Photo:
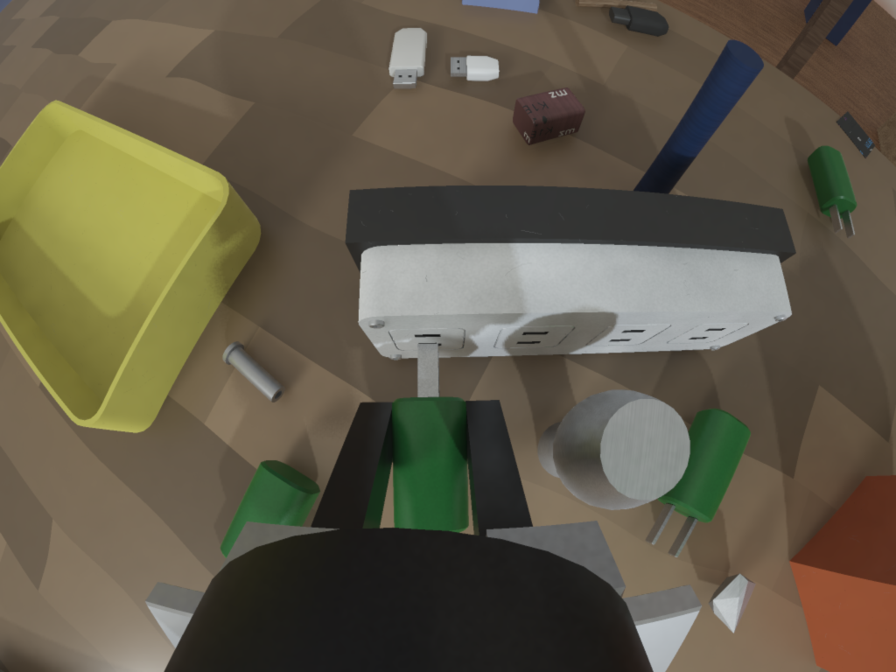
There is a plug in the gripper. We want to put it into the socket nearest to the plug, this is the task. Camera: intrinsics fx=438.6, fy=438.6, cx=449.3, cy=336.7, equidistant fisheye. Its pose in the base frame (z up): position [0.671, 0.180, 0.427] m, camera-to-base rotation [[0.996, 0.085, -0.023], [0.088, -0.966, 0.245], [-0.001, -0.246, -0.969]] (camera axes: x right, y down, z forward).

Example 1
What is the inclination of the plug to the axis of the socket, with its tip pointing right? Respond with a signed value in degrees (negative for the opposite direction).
0.0
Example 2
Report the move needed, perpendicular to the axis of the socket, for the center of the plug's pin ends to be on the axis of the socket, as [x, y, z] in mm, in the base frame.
[0.0, 0.0, 0.0]
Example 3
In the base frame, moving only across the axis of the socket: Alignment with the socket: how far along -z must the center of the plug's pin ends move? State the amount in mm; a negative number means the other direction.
0.0
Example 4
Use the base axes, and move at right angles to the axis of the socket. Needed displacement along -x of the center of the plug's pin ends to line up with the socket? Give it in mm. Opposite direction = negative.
0.0
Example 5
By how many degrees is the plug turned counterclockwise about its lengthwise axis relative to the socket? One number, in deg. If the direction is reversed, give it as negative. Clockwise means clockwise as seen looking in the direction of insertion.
0.0
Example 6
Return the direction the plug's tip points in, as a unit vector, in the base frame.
[-0.11, 0.99, 0.01]
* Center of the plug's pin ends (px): (428, 347)
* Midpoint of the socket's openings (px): (428, 340)
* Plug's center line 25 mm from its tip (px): (429, 424)
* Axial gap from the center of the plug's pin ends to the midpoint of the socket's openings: 2.4 mm
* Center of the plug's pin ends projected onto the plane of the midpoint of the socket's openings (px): (428, 340)
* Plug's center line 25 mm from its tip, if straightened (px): (429, 424)
